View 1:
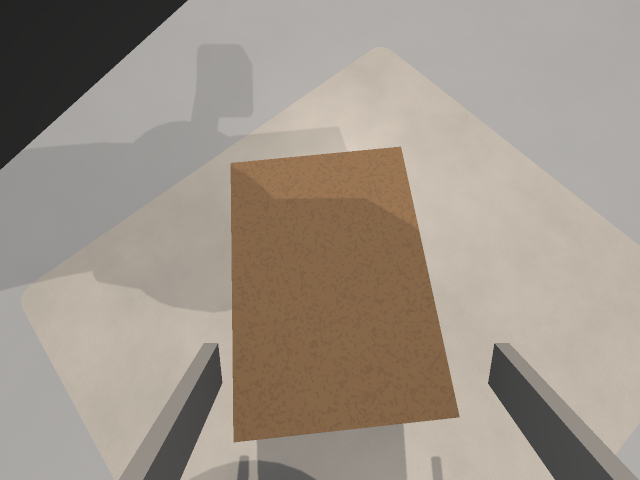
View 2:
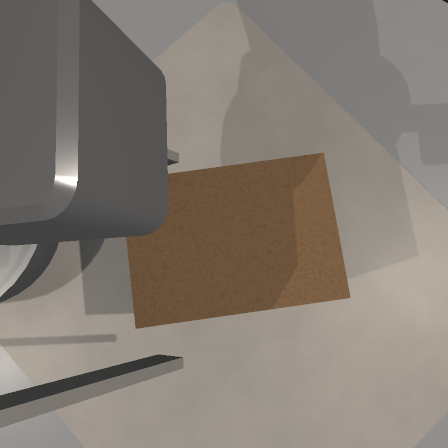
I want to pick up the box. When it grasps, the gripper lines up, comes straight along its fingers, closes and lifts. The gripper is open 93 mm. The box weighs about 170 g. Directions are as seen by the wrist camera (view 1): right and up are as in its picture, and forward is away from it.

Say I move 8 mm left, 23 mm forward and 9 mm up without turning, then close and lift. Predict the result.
It's held firmly, and lifts cleanly.

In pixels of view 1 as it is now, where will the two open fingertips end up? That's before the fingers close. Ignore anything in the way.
(219, 318) and (442, 318)

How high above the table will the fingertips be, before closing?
67 mm

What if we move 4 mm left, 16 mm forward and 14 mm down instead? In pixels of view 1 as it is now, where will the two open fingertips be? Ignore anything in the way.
(223, 380) and (457, 381)

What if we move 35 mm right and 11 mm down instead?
(321, 393) and (591, 394)

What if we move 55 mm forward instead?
(253, 321) and (433, 321)
